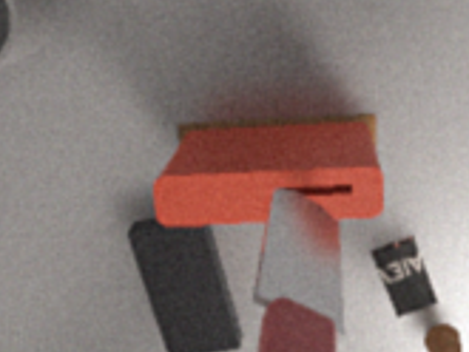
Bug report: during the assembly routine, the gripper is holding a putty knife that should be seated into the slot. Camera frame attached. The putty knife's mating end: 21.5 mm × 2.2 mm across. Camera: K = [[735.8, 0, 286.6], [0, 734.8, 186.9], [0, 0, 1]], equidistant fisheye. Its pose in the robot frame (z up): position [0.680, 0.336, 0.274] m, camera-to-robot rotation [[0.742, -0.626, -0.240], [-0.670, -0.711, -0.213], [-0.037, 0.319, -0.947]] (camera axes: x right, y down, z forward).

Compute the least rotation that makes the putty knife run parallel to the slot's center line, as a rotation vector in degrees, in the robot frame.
[-2, 2, 0]

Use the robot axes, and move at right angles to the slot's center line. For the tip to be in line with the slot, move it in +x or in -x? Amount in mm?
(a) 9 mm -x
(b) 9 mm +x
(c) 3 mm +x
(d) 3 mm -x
c

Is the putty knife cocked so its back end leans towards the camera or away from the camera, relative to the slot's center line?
Away

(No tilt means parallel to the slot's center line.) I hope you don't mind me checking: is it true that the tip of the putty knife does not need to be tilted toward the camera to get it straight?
Yes

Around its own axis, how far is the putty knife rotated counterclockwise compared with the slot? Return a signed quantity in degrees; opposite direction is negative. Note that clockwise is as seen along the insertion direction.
-32

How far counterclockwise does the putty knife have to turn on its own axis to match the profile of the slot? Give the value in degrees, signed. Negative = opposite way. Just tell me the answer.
32

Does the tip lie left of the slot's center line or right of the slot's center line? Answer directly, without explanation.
Left
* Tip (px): (305,198)
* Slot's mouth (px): (315,190)
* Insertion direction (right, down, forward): [0.04, -0.32, 0.95]
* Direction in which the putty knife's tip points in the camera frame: [0.04, -0.36, 0.93]
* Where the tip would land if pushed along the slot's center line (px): (305,193)
